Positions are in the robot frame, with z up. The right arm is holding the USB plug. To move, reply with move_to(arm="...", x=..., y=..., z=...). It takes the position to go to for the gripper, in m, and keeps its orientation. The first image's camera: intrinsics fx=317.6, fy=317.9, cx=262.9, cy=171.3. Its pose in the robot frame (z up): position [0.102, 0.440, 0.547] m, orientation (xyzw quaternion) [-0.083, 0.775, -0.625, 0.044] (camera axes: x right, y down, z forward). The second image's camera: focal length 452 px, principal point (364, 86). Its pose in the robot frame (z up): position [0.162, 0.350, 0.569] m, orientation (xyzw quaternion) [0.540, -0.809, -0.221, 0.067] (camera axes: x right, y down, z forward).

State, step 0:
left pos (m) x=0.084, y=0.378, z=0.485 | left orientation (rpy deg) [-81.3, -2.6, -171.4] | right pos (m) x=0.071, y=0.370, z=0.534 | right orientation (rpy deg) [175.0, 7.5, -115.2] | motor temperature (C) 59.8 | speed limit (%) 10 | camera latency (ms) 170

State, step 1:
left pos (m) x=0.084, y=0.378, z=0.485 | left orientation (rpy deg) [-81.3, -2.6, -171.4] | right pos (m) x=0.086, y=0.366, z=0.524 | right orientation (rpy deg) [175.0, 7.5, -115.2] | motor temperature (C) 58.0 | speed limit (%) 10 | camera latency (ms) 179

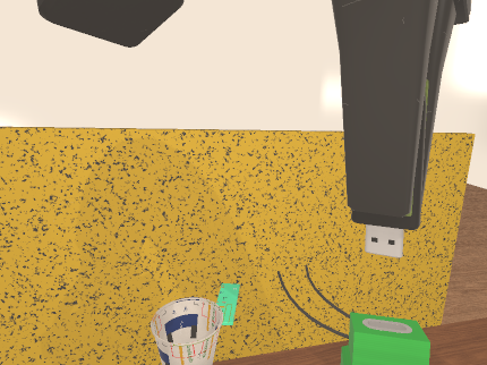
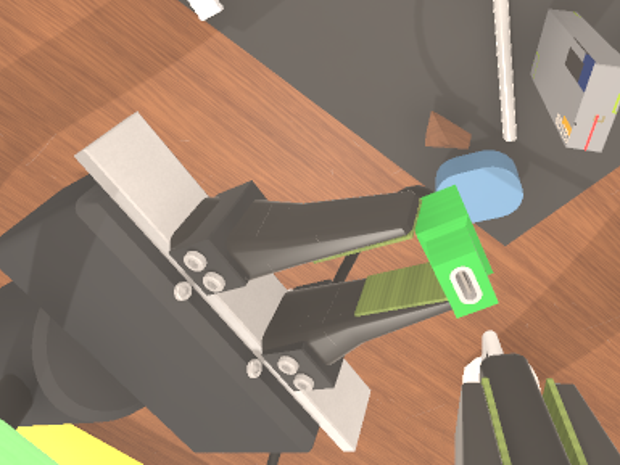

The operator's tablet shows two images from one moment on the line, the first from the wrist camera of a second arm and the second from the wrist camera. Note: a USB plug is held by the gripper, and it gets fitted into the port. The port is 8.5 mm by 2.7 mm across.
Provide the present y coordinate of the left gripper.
0.378 m
